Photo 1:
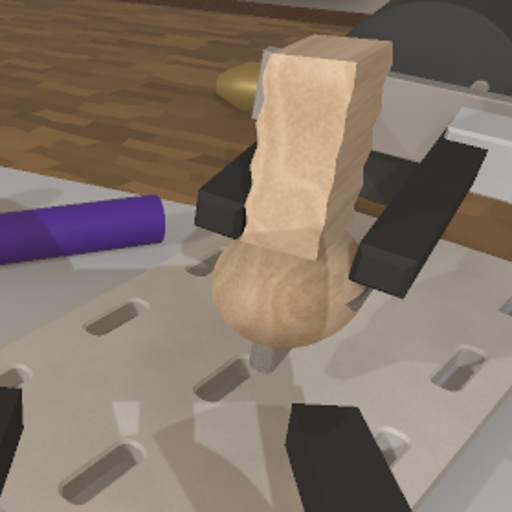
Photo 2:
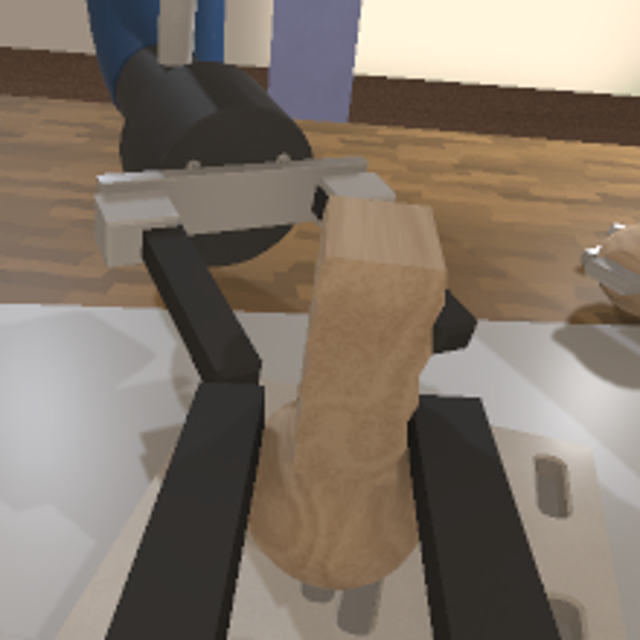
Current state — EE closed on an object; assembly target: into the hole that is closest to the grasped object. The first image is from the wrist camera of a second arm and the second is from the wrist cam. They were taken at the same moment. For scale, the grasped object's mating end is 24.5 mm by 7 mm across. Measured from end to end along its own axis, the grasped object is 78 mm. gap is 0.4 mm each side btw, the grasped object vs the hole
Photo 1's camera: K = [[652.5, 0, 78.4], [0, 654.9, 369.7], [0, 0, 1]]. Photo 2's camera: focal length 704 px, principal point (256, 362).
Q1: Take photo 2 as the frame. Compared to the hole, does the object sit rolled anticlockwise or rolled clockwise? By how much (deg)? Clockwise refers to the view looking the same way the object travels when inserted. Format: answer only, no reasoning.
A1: anticlockwise, 9.8°
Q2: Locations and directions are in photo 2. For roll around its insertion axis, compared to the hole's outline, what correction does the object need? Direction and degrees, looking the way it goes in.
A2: Clockwise 9.8°
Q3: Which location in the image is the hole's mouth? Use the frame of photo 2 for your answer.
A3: (360, 586)
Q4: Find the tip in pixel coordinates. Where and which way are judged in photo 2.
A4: (319, 558)
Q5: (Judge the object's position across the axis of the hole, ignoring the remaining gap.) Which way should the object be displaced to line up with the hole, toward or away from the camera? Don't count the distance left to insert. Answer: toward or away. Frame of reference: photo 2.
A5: away
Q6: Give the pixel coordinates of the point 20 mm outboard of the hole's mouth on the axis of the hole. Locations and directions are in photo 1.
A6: (238, 321)
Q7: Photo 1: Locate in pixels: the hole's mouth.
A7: (228, 376)
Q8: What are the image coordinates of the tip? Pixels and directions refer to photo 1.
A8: (275, 351)
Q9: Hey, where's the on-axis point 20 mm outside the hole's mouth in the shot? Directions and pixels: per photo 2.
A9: (373, 525)
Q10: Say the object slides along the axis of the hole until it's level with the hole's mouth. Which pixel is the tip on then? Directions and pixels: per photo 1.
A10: (268, 383)
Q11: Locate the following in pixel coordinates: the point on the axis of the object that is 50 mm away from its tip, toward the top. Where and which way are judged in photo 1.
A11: (308, 177)
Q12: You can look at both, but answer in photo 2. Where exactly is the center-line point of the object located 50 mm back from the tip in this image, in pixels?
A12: (354, 373)
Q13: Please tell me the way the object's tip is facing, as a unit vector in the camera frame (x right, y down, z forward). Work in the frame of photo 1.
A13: [0.02, 0.81, 0.59]
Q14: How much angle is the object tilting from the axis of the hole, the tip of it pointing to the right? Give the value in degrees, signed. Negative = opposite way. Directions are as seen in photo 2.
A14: -1.8
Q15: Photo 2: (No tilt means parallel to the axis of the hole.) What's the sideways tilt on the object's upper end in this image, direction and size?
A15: Right, 1.8°
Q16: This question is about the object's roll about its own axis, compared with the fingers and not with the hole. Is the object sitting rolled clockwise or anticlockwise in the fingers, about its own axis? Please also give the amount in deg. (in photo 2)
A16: clockwise, 0.3°
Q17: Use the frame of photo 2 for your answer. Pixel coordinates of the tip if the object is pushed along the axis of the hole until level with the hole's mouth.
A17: (313, 594)
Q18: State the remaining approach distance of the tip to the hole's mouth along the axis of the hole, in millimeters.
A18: 11.9 mm
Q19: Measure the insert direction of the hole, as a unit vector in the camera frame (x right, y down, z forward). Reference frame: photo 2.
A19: [-0.05, 0.84, 0.54]
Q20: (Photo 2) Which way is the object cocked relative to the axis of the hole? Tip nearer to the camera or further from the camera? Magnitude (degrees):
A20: further, 1.3°
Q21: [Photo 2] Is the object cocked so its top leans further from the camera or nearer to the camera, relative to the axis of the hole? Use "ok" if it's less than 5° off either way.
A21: ok
